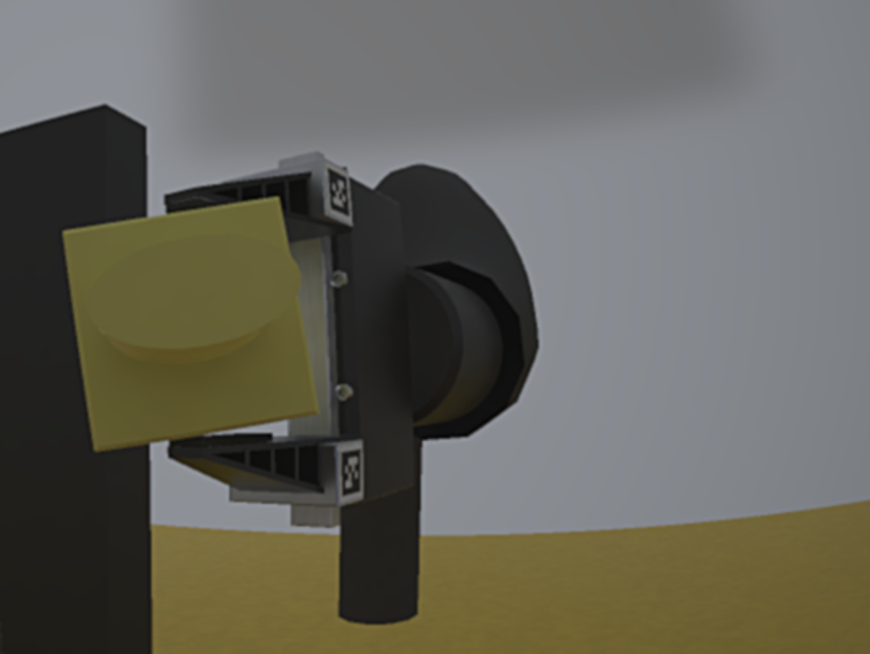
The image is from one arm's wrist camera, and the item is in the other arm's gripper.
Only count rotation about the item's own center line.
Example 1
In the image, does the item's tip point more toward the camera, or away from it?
Toward

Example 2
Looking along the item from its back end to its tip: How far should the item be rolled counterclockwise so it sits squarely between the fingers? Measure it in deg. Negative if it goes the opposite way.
8
